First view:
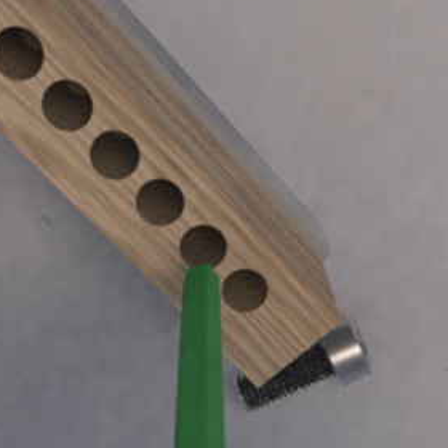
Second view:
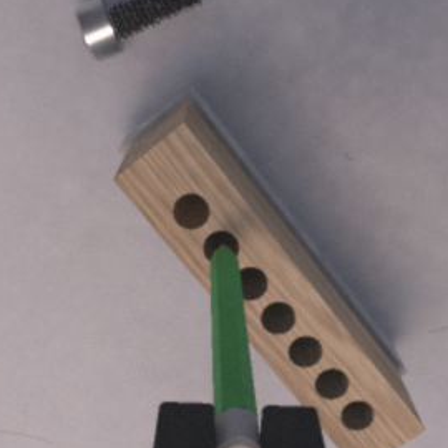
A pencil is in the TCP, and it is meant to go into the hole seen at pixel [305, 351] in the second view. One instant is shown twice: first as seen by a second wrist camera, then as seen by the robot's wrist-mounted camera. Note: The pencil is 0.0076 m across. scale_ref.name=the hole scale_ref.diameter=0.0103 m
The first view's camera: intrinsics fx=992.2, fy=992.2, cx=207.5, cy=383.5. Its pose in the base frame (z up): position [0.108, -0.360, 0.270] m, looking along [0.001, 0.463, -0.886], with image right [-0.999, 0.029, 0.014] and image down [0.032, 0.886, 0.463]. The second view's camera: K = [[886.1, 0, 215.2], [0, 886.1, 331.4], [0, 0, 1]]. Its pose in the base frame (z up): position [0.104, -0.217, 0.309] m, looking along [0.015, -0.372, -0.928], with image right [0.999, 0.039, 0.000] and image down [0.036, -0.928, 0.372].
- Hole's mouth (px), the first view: (67, 105)
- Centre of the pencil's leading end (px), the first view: (201, 255)
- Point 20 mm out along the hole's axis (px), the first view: (55, 129)
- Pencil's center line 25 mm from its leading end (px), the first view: (201, 300)
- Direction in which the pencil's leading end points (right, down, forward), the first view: [0.00, -0.46, 0.89]
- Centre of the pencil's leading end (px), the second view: (222, 245)
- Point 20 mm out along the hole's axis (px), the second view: (312, 380)
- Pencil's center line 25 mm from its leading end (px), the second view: (224, 272)
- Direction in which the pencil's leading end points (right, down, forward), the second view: [-0.01, -0.37, 0.93]
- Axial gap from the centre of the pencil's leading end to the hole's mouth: 1.2 mm
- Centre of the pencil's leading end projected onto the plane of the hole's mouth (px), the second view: (222, 243)
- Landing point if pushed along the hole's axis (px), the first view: (201, 253)
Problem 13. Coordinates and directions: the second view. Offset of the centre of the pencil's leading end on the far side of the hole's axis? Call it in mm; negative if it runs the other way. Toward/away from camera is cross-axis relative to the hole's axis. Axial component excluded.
-36.7
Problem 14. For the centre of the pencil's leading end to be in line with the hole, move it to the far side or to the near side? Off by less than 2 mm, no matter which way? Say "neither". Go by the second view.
Far side
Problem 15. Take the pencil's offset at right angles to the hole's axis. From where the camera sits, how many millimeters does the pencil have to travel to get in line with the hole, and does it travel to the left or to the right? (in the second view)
18.8 mm, to the right
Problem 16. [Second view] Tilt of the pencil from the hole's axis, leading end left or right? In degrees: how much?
1 degree left
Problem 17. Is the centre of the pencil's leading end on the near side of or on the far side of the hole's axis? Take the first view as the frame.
Far side
